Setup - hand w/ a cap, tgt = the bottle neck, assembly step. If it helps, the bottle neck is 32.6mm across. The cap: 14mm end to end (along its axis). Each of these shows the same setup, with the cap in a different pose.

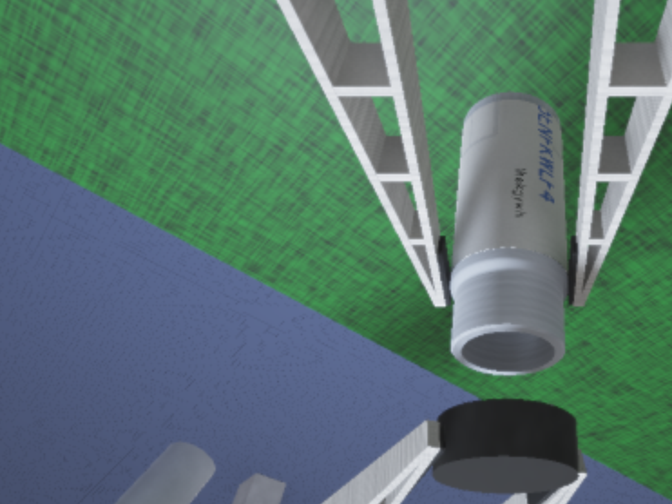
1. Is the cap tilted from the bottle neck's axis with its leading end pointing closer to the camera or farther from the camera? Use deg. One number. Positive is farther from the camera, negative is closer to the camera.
0

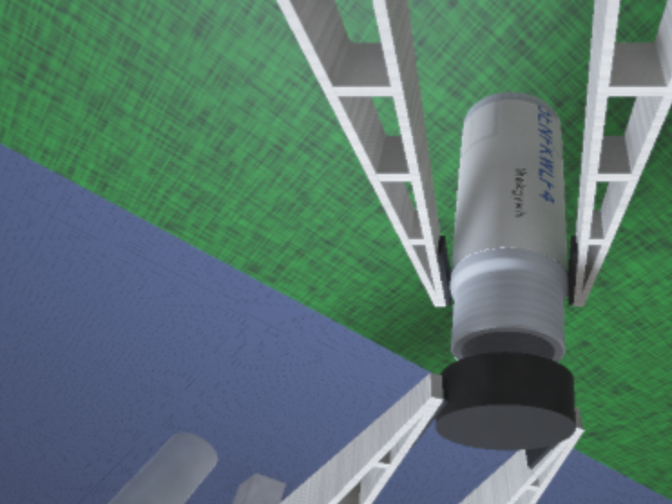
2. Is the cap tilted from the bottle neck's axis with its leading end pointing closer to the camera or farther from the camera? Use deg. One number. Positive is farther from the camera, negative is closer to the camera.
0

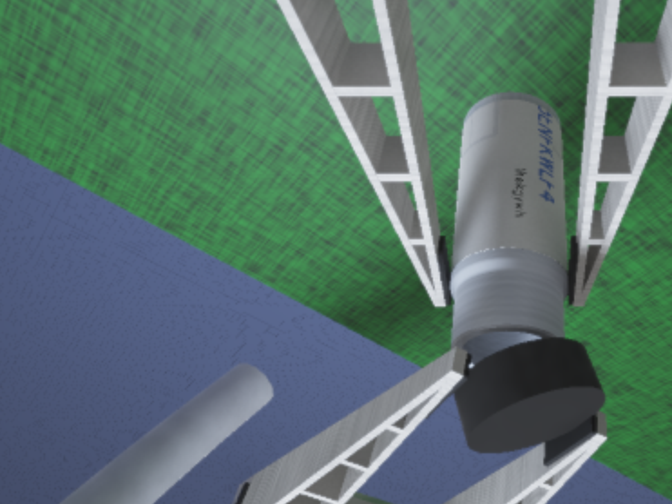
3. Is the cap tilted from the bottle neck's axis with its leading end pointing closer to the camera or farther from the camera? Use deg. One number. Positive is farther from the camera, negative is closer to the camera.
+1

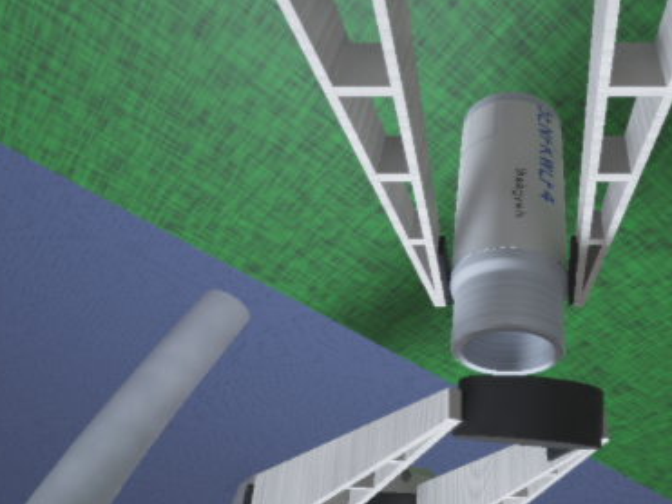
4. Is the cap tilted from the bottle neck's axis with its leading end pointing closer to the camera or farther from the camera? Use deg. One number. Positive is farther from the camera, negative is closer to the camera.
-14

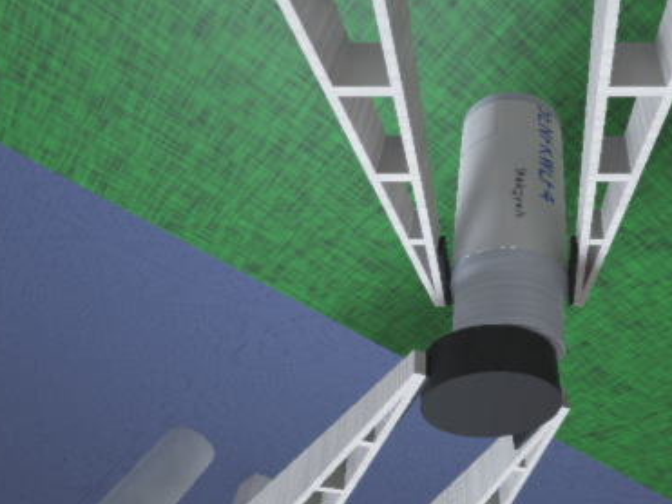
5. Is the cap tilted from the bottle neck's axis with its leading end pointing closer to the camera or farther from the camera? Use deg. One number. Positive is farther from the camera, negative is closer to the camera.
+7
